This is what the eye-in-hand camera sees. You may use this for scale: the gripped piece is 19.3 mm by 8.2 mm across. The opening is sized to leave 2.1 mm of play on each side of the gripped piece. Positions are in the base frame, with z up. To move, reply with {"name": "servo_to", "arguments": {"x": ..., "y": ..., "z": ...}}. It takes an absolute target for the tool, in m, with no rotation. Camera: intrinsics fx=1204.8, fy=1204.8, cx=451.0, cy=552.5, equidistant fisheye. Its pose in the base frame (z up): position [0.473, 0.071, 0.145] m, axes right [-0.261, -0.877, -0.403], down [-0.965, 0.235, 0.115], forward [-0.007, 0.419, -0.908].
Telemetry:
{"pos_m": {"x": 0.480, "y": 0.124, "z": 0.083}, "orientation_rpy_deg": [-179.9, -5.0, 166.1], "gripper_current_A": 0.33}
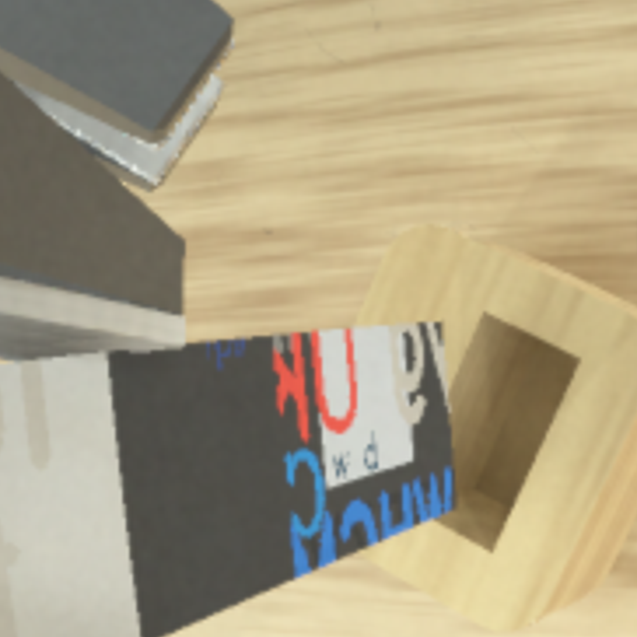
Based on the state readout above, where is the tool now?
{"x": 0.480, "y": 0.124, "z": 0.083}
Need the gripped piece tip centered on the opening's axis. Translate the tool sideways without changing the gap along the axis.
{"name": "servo_to", "arguments": {"x": 0.477, "y": 0.120, "z": 0.083}}
